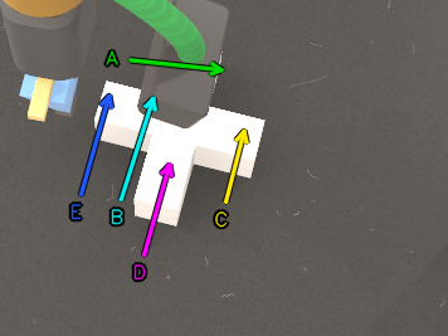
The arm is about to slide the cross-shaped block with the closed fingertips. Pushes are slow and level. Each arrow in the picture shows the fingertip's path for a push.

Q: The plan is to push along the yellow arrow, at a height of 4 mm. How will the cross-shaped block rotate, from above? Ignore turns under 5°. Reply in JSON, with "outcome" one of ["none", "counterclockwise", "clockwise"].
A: {"outcome": "counterclockwise"}

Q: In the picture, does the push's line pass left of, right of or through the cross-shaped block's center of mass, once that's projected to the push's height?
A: Right of it

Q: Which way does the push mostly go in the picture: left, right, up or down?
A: up
